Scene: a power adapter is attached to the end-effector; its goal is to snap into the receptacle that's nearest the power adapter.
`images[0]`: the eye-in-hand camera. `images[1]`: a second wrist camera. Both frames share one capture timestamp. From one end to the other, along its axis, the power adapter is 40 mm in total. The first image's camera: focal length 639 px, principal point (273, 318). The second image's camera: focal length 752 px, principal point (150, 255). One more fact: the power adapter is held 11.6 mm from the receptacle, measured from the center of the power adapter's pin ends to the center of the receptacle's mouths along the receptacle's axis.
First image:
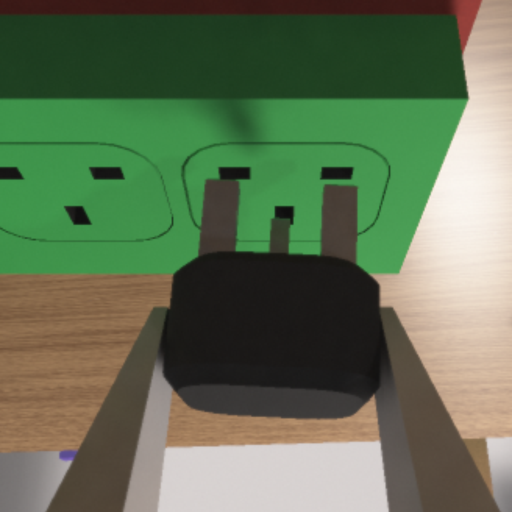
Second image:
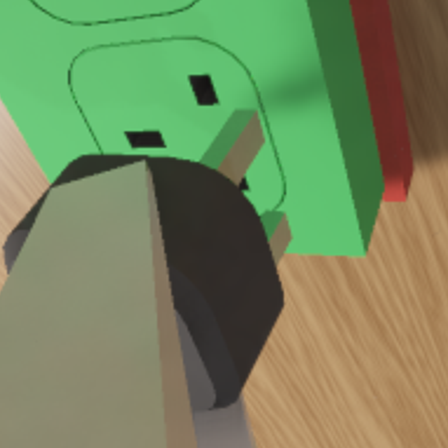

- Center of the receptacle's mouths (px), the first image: (285, 198)
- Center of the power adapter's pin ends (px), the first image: (280, 209)
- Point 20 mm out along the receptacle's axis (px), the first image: (285, 276)
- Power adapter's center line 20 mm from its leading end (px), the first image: (275, 302)
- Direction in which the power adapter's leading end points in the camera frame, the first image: [0.05, -0.95, 0.30]
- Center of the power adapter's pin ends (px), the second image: (218, 172)
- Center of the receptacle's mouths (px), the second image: (177, 138)
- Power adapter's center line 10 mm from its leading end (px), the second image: (194, 208)
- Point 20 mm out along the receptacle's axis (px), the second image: (139, 208)
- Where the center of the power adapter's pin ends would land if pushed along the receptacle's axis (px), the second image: (238, 131)
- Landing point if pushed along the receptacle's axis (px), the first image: (280, 161)
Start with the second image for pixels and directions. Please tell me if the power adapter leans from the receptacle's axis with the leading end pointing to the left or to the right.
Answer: Right
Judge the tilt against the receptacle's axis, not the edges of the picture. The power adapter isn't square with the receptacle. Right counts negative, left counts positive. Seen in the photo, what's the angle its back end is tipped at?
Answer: 6°
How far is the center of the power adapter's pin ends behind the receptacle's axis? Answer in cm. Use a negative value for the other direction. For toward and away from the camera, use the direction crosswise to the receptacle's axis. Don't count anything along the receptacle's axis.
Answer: -0.92
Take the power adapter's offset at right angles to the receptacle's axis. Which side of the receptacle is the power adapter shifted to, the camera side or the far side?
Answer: The camera side, 9.2 mm.
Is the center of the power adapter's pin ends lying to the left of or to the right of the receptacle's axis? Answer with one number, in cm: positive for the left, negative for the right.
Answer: -1.00
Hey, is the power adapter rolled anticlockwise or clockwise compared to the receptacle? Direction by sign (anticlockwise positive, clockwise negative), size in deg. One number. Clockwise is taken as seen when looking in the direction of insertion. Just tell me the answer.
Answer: 0
